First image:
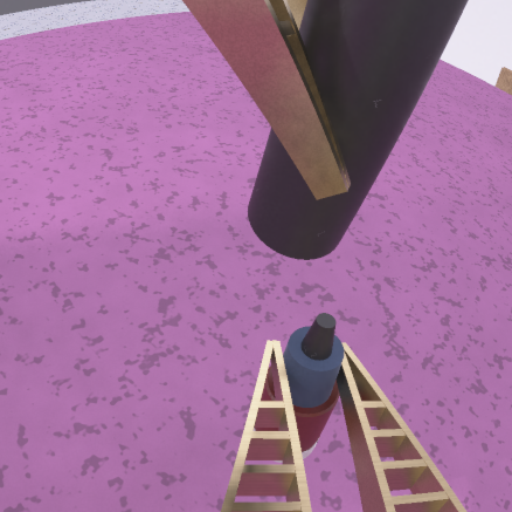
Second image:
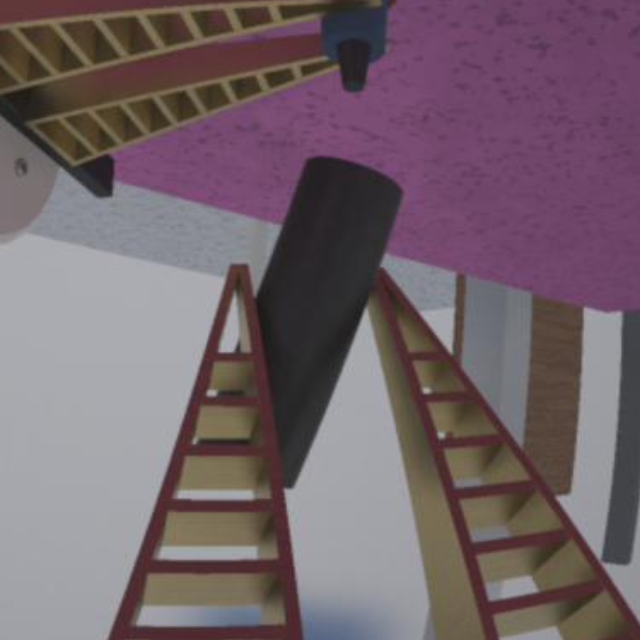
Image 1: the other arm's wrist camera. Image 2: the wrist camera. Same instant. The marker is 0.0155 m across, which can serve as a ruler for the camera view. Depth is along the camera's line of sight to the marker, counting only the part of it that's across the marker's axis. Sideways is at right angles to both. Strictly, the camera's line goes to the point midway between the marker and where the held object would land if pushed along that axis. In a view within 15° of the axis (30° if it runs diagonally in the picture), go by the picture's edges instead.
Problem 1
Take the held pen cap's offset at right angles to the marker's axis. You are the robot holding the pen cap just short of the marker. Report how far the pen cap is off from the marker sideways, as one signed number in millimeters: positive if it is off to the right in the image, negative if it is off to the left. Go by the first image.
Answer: -12 mm
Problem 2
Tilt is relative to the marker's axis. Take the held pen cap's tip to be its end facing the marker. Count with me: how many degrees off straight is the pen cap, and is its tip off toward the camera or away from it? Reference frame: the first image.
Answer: 14 degrees, away from the camera.
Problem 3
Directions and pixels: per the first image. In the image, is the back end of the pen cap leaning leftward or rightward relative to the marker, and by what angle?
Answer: Rightward, 9°
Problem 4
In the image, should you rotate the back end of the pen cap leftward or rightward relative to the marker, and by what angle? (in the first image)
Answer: Leftward, 9°
